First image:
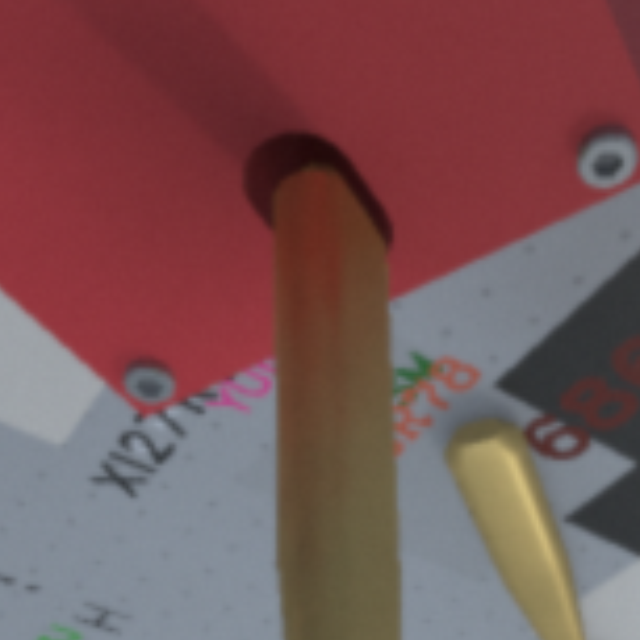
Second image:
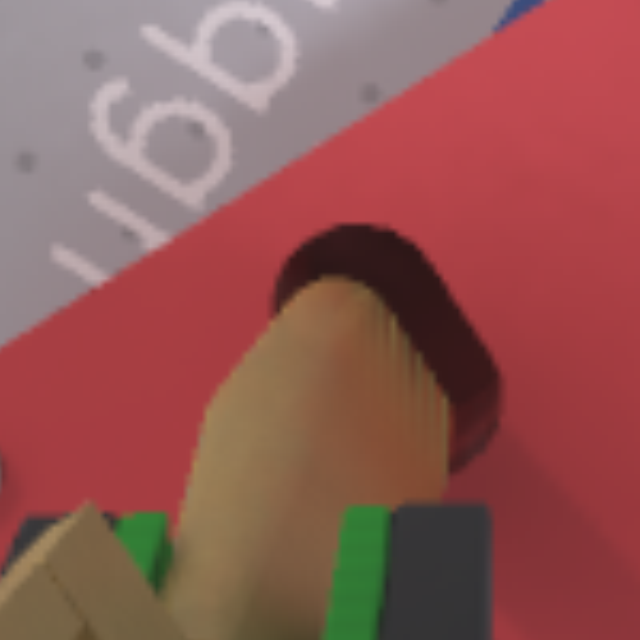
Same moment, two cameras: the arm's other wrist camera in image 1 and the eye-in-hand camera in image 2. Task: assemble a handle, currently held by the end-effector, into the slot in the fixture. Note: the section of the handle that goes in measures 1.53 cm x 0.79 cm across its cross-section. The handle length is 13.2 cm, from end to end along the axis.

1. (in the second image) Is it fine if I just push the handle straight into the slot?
Yes. It's lined up and straight, so guide it straight in.
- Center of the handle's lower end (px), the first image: (331, 200)
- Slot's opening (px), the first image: (319, 210)
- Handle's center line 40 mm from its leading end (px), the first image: (339, 525)
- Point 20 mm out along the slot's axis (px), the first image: (322, 365)
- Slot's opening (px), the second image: (387, 353)
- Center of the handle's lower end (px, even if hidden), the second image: (370, 373)
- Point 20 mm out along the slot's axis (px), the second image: (371, 393)
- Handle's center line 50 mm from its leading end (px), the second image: (312, 504)
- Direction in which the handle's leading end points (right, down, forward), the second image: [-0.11, -0.07, 0.99]
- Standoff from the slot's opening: 0.2 mm
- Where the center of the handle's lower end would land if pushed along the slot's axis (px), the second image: (370, 372)
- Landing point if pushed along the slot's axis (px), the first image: (331, 199)

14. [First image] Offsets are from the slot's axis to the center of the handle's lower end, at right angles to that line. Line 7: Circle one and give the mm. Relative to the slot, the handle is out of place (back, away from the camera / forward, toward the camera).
Forward, toward the camera, 1.3 mm

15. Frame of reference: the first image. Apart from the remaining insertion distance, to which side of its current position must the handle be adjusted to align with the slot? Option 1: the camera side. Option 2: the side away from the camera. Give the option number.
2

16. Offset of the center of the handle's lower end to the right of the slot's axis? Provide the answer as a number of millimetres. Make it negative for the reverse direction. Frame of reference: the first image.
1.2

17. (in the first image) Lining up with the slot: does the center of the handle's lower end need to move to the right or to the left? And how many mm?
Left, 1.2 mm

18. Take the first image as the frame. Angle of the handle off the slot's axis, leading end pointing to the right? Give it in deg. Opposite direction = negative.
0

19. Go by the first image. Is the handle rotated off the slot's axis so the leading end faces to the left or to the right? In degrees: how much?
0°
